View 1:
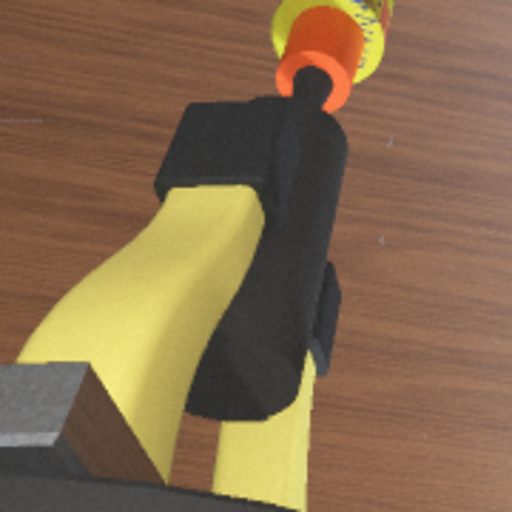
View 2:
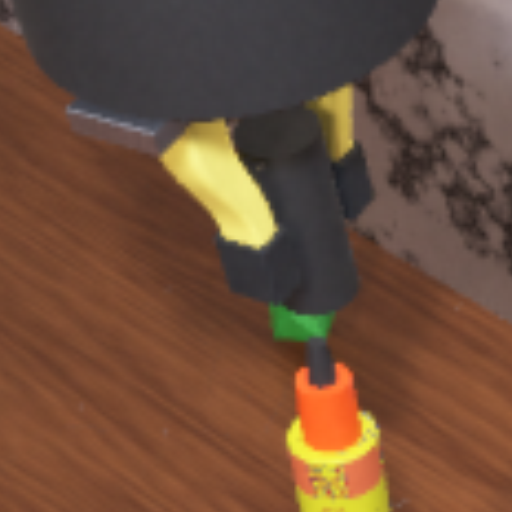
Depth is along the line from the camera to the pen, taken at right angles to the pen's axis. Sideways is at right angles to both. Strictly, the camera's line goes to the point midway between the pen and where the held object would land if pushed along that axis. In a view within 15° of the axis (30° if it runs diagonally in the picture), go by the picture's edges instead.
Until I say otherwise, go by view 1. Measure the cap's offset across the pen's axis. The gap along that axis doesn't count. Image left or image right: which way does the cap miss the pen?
Image left

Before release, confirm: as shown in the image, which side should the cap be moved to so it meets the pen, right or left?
Right

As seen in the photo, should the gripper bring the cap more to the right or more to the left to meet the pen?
It should bring it more to the right.

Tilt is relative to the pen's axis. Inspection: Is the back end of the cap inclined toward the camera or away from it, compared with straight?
The back end is inclined 5° away from the camera.

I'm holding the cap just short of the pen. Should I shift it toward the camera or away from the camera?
I should shift it away from the camera.

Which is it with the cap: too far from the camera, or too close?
Too close to the camera, 3.2 mm.

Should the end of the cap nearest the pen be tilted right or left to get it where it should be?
right

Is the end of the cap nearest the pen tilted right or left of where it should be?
left

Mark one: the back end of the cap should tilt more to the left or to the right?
left
